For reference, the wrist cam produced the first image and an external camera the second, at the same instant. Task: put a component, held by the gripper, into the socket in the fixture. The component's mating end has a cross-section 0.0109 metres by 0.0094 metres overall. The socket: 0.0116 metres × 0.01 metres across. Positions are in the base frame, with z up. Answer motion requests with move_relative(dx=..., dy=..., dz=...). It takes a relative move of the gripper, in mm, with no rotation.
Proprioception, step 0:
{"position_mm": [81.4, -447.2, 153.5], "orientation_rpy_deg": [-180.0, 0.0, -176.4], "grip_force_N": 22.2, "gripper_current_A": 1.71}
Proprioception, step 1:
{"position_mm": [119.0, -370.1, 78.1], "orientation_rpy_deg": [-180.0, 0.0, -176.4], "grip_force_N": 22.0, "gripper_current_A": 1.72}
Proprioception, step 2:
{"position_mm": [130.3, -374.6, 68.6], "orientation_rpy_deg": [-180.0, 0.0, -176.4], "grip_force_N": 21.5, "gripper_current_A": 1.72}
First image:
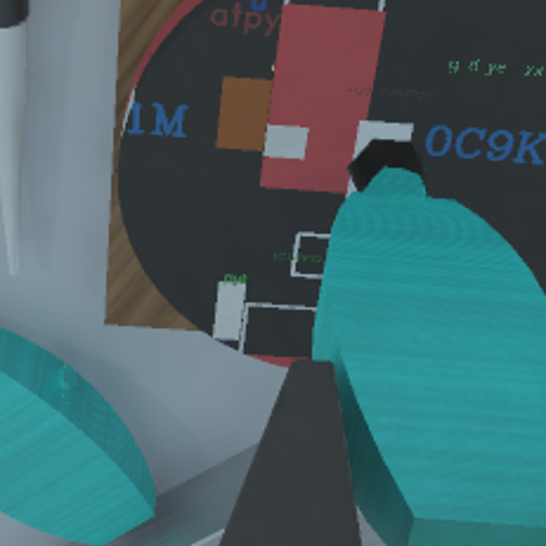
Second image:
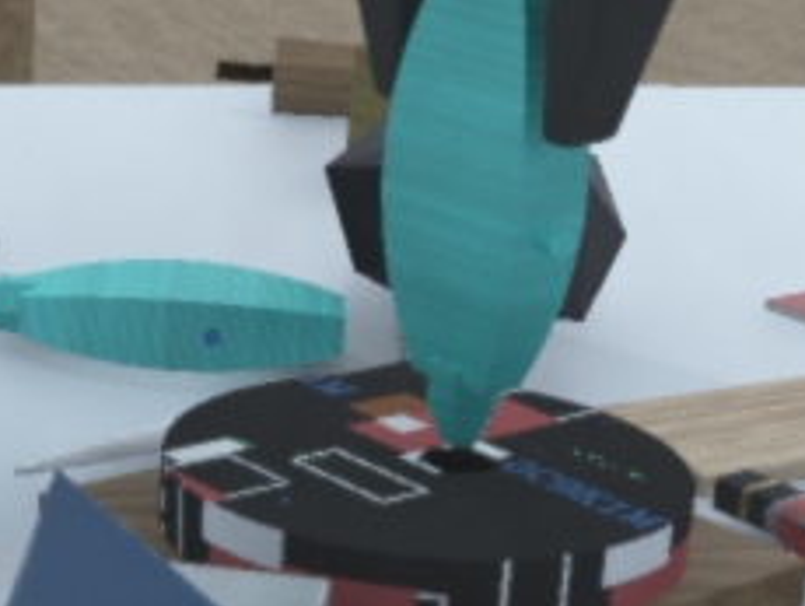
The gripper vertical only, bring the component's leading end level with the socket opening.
move_relative(dx=0.0, dy=0.0, dz=-2.9)

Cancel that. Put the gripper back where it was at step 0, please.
move_relative(dx=-48.9, dy=-72.6, dz=84.9)
